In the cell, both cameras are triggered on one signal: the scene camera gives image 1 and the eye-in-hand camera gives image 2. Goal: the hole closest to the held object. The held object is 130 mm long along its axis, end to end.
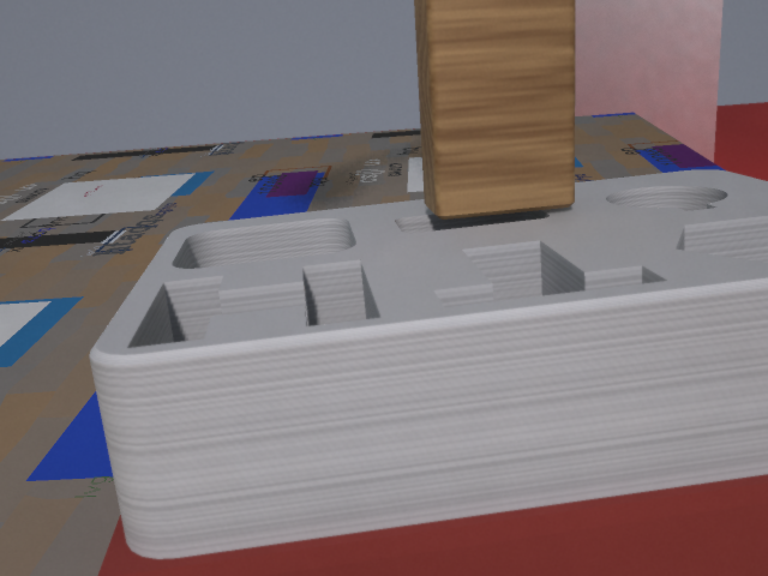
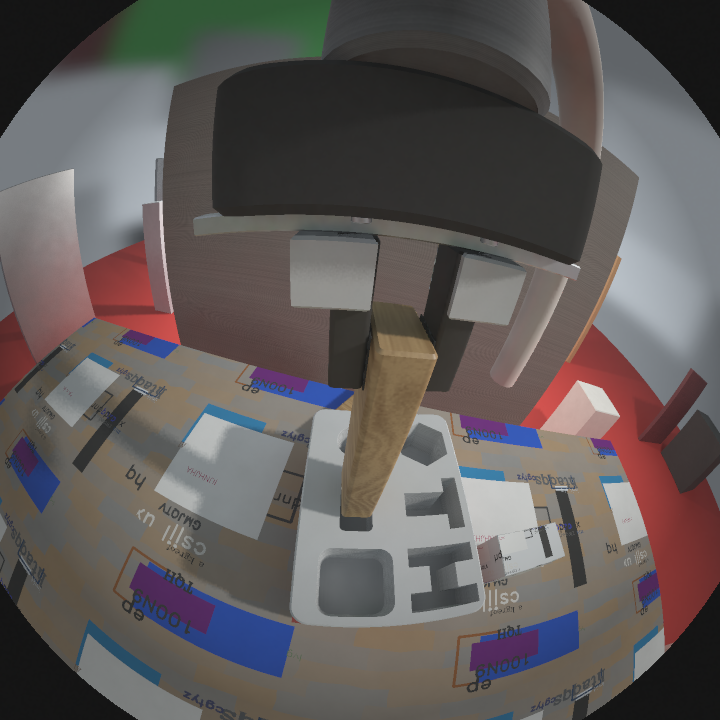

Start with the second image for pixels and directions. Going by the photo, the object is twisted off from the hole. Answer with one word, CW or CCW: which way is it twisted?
CCW
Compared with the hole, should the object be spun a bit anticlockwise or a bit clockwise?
clockwise
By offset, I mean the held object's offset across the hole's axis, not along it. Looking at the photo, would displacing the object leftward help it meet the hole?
No
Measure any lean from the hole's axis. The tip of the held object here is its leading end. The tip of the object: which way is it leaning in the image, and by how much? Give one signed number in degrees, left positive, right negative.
2°
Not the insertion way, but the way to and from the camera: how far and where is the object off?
7.7 mm too far from the camera
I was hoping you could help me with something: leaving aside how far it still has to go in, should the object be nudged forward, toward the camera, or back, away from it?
forward
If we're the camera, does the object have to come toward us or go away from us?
toward us
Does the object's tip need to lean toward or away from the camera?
It needs to lean away from the camera.
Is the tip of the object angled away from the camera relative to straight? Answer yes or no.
no
